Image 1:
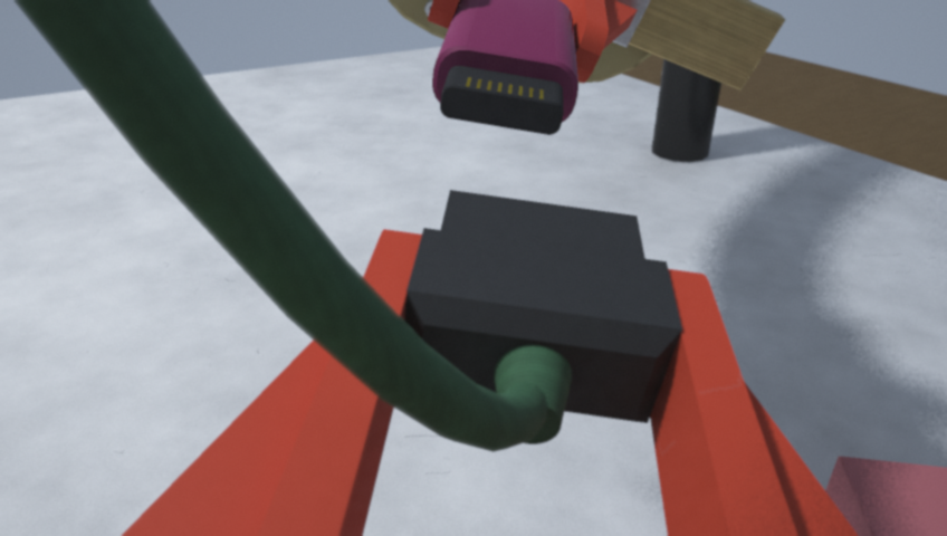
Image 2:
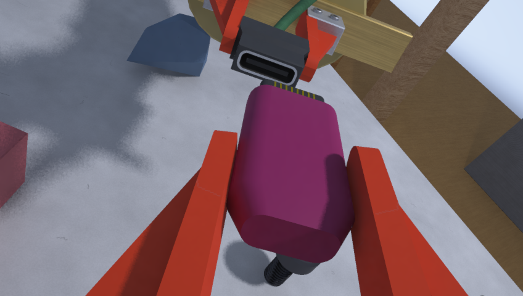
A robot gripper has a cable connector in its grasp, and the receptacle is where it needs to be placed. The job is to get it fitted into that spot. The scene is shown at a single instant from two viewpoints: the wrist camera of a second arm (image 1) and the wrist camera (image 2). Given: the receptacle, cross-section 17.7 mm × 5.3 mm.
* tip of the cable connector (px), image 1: [501, 111]
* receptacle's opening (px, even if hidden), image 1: [536, 234]
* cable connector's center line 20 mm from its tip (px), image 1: [508, 63]
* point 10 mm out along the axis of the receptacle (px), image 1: [538, 193]
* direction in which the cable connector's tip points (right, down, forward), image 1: [-0.09, 0.58, -0.81]
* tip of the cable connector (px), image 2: [291, 95]
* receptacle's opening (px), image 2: [267, 68]
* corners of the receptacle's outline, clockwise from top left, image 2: [243, 51], [296, 70], [290, 84], [237, 66]
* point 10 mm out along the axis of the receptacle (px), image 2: [265, 82]
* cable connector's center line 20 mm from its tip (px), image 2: [291, 137]
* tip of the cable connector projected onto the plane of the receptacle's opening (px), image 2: [291, 60]
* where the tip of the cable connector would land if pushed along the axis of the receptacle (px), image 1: [489, 190]
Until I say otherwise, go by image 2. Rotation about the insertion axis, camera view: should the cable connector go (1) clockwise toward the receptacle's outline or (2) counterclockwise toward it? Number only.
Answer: 1
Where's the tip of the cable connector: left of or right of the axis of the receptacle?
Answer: right
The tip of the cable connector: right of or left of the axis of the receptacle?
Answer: right
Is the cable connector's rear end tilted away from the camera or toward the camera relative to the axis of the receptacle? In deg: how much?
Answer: 0.0°
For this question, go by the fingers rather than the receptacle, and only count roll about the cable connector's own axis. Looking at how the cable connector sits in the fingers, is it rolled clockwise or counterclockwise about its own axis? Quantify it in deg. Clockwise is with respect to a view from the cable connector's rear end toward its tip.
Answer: 12.4° clockwise
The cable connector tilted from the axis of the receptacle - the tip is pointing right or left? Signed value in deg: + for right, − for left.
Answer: 0.0
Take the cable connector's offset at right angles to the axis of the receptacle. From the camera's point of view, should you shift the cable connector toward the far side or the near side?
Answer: The far side
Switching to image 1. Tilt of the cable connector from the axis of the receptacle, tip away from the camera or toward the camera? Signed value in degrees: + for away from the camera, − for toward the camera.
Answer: 0.0
